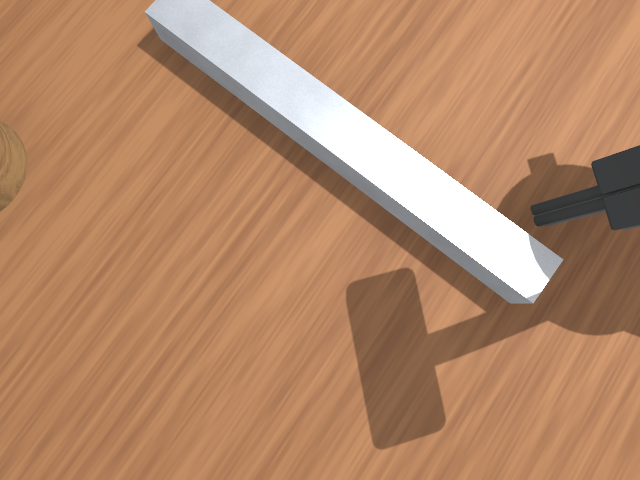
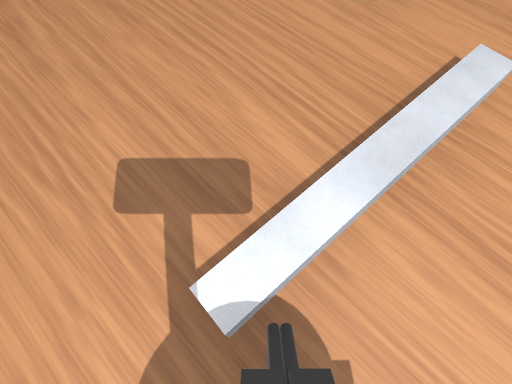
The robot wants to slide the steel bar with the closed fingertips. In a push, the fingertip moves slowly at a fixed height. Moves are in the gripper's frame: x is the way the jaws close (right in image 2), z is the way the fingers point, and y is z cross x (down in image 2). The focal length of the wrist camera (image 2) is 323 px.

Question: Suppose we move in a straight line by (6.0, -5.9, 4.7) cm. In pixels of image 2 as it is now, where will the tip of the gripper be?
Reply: (374, 202)

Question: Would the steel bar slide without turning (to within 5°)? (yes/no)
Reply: yes

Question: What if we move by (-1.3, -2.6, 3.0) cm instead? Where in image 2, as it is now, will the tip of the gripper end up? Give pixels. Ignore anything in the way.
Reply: (253, 267)
